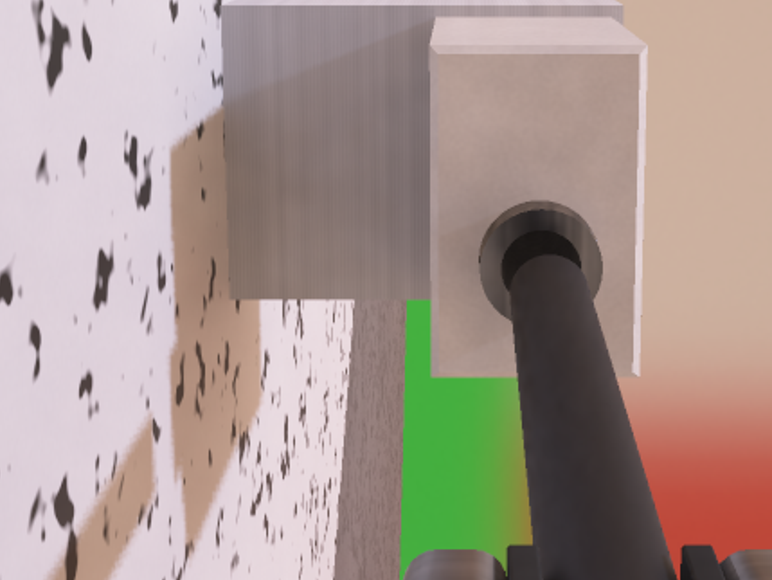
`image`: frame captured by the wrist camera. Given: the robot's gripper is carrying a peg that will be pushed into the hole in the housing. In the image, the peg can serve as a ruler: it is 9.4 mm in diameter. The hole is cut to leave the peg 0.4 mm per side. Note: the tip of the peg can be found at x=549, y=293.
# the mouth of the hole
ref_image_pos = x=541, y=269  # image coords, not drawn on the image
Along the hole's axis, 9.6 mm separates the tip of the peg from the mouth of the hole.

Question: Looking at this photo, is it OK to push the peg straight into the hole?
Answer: Yes. It's lined up and straight, so slide it straight in.

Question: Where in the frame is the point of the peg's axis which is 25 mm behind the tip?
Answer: x=564, y=369

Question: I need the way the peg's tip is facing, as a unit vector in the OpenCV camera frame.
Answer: [0.01, -0.16, 0.99]

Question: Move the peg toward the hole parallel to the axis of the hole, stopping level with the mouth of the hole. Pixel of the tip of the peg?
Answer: x=544, y=270

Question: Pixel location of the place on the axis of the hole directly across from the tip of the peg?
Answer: x=546, y=292
